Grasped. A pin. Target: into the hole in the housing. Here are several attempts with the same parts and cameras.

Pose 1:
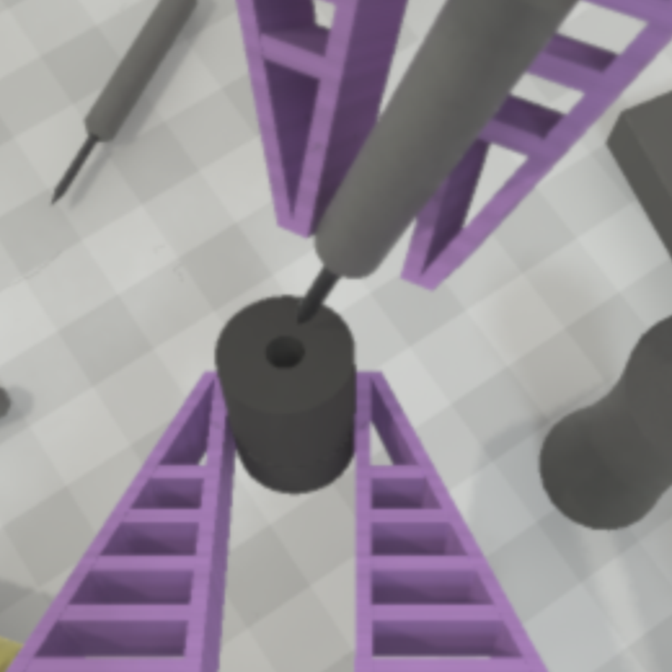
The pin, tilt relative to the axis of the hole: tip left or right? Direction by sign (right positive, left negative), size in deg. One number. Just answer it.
-17
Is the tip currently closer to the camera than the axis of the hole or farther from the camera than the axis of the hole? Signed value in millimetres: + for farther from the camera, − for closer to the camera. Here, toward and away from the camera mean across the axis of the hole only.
3
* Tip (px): [298, 323]
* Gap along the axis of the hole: 2 mm

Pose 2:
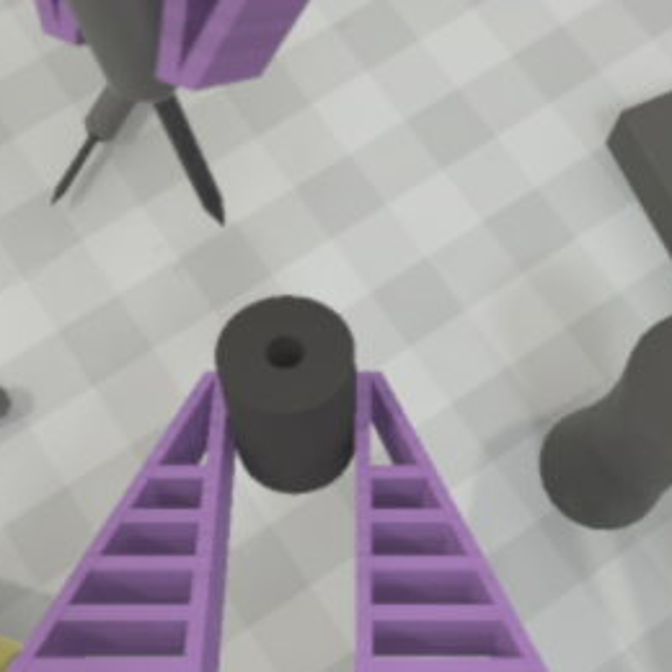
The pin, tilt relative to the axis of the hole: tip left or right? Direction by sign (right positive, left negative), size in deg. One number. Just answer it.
10
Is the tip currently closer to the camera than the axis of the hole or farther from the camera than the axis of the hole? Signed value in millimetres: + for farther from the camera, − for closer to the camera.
4
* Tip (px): [223, 225]
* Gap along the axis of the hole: 20 mm

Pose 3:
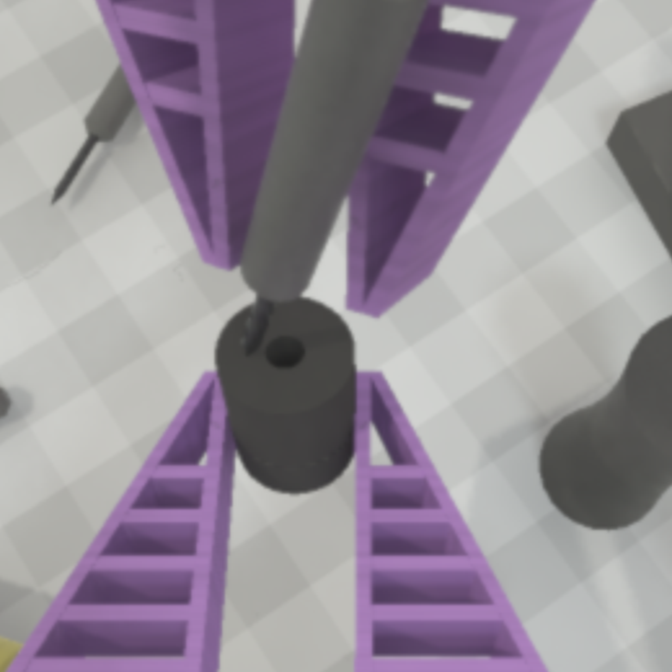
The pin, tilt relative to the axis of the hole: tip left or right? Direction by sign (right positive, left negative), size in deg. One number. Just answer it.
-13
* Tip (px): [247, 355]
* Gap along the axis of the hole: 0 mm

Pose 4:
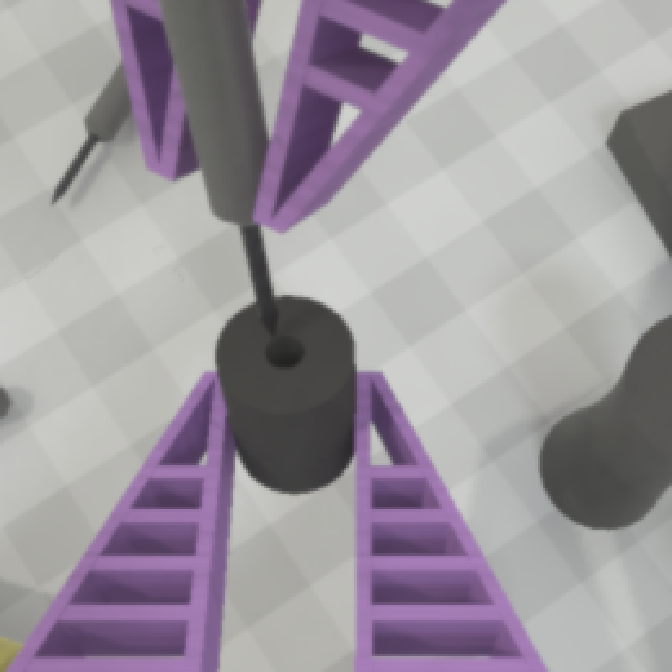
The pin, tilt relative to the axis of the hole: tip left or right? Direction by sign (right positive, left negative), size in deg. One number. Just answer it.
3
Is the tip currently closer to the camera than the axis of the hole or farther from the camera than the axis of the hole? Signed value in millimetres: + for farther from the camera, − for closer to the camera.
2
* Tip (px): [273, 336]
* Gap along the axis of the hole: 0 mm

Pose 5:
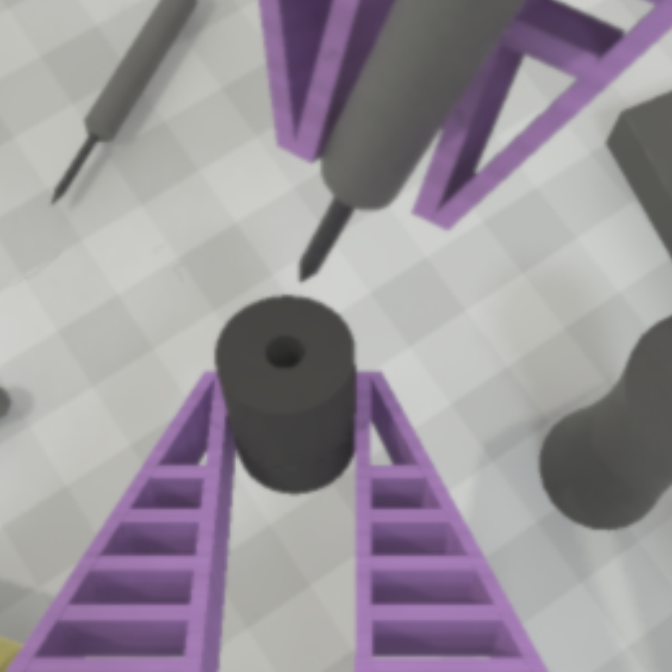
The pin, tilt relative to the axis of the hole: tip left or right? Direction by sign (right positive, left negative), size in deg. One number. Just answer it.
-17
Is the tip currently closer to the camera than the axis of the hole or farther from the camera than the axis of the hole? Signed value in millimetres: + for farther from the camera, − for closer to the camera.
-2
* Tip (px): [300, 281]
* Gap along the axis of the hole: 16 mm

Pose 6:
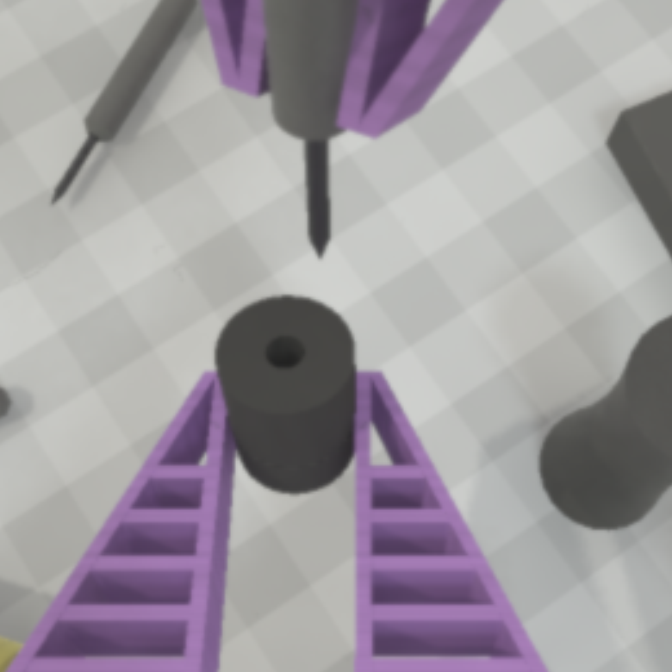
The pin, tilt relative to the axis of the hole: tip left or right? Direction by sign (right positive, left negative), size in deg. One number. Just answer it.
-1
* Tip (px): [320, 258]
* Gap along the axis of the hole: 18 mm

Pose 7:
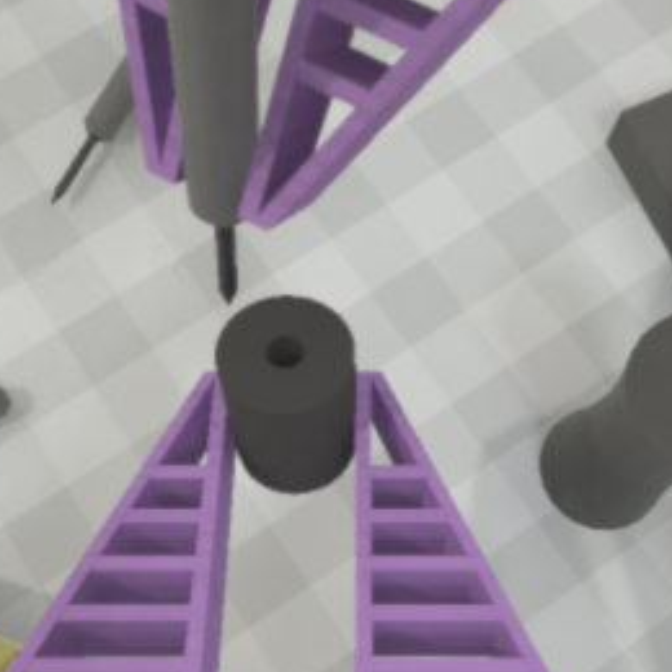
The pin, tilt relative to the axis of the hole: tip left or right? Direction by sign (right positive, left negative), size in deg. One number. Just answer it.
-5
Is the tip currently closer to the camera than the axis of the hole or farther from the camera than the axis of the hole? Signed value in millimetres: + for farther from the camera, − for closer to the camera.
8
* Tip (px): [229, 305]
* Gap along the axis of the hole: 1 mm

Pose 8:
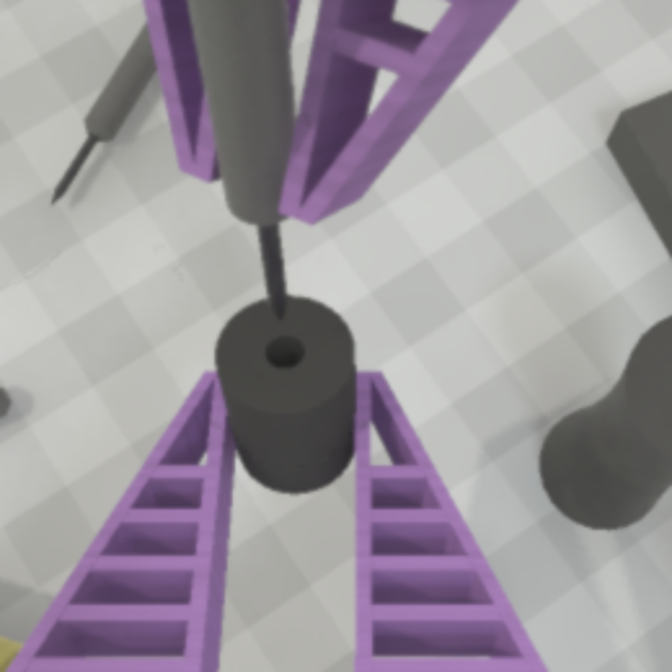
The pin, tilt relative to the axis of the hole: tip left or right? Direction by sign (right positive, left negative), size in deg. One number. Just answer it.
0
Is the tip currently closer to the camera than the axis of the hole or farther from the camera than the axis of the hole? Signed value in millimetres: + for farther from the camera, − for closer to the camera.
0
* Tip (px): [280, 319]
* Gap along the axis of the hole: 7 mm
